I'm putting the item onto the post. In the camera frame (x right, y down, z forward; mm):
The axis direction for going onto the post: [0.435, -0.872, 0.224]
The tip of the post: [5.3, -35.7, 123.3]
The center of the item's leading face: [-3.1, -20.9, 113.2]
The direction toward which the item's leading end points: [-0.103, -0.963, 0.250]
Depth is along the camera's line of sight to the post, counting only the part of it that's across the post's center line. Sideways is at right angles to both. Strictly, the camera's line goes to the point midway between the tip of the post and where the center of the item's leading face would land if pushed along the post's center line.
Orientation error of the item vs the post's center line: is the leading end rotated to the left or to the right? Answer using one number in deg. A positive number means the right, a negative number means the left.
-30.8

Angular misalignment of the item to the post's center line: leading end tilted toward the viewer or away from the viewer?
away

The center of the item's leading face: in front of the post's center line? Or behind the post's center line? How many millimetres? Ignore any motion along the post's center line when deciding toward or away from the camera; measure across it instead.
in front, 5.9 mm
